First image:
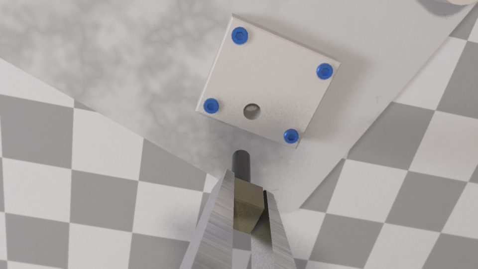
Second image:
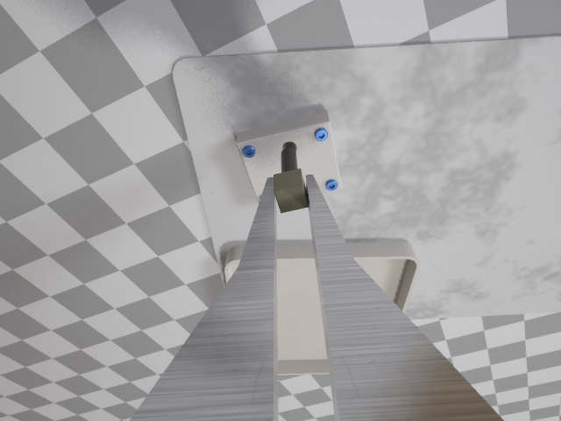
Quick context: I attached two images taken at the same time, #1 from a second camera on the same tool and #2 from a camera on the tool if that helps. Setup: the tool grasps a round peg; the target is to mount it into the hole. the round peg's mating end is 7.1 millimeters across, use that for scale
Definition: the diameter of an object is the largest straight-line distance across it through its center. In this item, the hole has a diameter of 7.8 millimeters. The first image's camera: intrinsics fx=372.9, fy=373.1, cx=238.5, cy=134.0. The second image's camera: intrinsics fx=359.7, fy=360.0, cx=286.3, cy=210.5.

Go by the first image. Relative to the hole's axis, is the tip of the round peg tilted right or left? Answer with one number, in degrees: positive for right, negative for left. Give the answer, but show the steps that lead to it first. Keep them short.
Tip at [241, 156]
30 mm back along its center line: [240, 203]
If it were straight, that would be at [243, 200]
The difference has a component of 2.8 px left
At about 3.17 px/mm, that's 2.8 / 3.17 = 0.9 mm
Its back end leans asin(0.9 / 30) = 2° that way, so its tip points right
So: 2
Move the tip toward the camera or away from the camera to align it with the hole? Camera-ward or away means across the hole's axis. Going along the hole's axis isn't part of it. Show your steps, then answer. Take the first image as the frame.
The first image: tip at [241, 156], hole at [252, 111]
The second image: tip at [288, 153], hole at [289, 148]
Let g be the gap along the axis, d the offset away from the first image's camera, and s the offset to the right in the first image
s ≈ -6.1 mm
In the first image it looks 16.7 mm out along the axis: 0.36 g + 0.93 d + 0.05 s = 16.7
In the second image it looks 2.5 mm out along the axis: 0.48 g - 0.69 d + 0.54 s = 2.5
Solving: g = 24.6 mm, d = 8.7 mm
So: toward
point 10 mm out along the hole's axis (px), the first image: [253, 120]
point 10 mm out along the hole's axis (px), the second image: [290, 157]
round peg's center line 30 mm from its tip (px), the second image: [290, 189]
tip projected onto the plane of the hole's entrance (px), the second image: [287, 129]
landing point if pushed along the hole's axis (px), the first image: [239, 131]
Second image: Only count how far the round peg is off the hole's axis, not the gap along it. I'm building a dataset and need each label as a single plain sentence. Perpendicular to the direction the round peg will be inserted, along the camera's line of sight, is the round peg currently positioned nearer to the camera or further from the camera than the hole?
It is positioned nearer to the camera.
